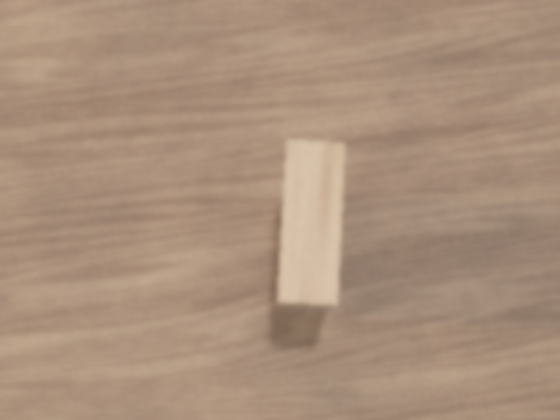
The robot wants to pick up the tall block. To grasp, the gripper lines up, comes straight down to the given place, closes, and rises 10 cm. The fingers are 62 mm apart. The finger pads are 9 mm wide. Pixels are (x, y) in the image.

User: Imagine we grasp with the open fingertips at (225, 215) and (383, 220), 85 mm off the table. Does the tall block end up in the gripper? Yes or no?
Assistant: Yes
